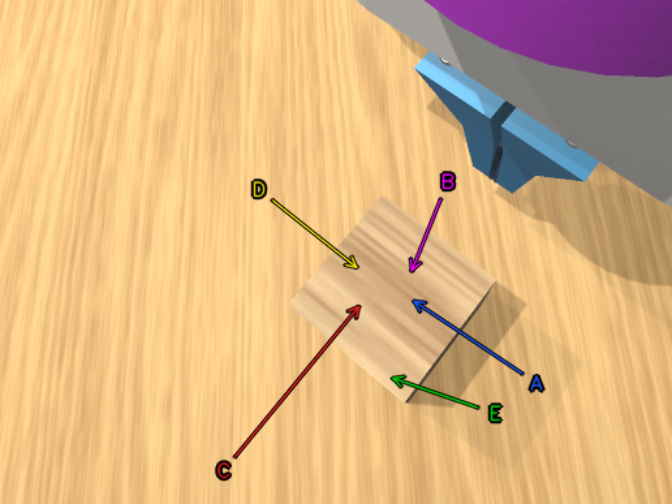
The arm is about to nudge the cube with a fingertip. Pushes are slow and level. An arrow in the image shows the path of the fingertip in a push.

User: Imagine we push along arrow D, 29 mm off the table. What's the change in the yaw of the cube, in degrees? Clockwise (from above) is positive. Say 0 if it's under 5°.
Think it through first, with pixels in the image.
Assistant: The push goes from [272, 200] to [356, 267].
In the image, it goes mostly right.
The center of mass is at [396, 304]. Projected to the push's height, it's at [394, 299].
The push's line passes through the center of mass.
Pushing right, through the center of mass, slides it with almost no turn.
Answer: 0
